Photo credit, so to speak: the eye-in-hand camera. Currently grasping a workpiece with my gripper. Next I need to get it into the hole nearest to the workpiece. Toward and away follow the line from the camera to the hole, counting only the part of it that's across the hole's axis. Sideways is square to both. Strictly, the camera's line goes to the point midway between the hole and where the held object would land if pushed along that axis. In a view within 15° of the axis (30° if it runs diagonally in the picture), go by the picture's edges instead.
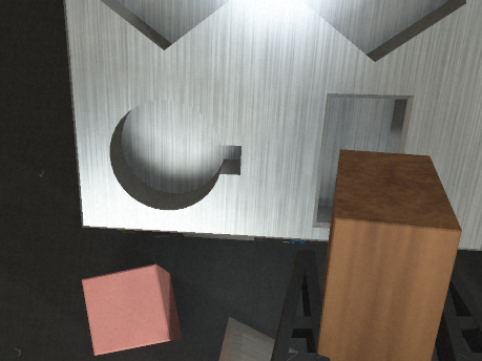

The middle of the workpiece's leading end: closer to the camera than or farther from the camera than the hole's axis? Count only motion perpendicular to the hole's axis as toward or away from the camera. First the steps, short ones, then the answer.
Leading end at (371,226), hole at (359,165)
Gap along the axis ≈ 34.1 mm
Pushed straight in, it lands at (353,181)
Its miss has a component of 11.8 px farther from the camera
Scale that way ≈ 3.14 px/mm
Offset = 11.8 / 3.14 = 3.8 mm
So: farther
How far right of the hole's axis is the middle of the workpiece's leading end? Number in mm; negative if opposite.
-3.4
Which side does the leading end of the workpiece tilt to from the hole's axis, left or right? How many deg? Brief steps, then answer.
Leading end at (371,226)
30 mm back along its center line: (376,283)
If it were straight, that would be at (396,286)
The difference has a component of 17.5 px left
At about 5.25 px/mm, that's 17.5 / 5.25 = 3.3 mm
Its rear end leans asin(3.3 / 30) = 6° that way, so its leading end points right
So: 6 deg right
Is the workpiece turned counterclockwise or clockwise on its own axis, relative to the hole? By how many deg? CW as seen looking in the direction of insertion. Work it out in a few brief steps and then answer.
Across its leading end, its midline runs from (330,222) to (414,230)
Matched to the hole, that would run from (330,222) to (414,230)
So it's rolled about 0°
So: 0 deg
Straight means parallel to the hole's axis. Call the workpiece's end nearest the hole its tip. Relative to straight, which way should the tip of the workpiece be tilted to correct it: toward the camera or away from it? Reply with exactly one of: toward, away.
toward
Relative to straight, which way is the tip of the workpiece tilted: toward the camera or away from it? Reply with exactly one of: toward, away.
away
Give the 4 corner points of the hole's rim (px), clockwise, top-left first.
(331,98), (408,100), (386,227), (316,223)
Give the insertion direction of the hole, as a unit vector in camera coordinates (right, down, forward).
[0.14, -0.43, 0.89]
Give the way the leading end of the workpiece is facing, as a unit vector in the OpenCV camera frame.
[0.27, -0.42, 0.87]
